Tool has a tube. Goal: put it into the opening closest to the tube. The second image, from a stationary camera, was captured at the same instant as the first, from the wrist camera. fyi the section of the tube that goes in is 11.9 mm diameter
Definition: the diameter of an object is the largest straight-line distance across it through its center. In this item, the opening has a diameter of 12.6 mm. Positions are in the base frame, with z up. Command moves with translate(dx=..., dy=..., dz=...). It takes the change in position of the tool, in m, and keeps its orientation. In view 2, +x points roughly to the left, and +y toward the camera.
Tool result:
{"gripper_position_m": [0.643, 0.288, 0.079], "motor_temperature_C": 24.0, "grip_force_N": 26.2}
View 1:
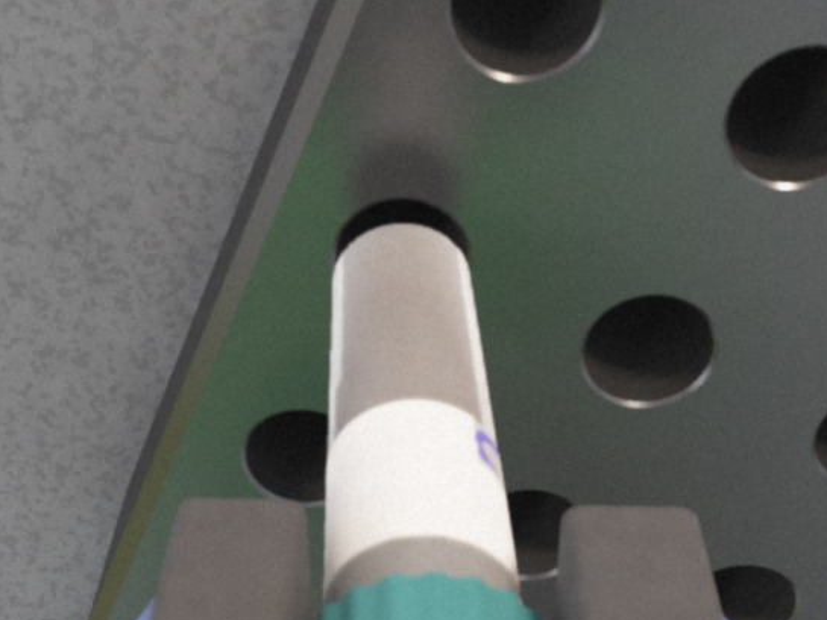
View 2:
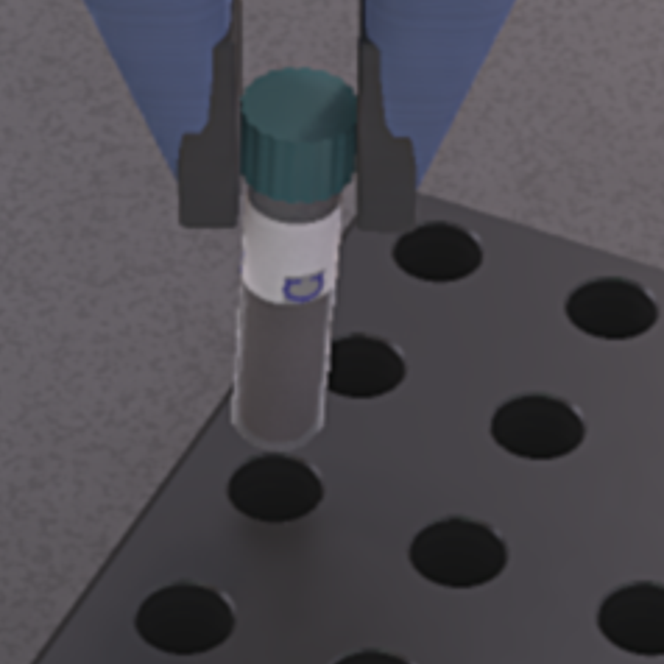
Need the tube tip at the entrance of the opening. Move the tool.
translate(dx=0.001, dy=0.003, dz=-0.009)
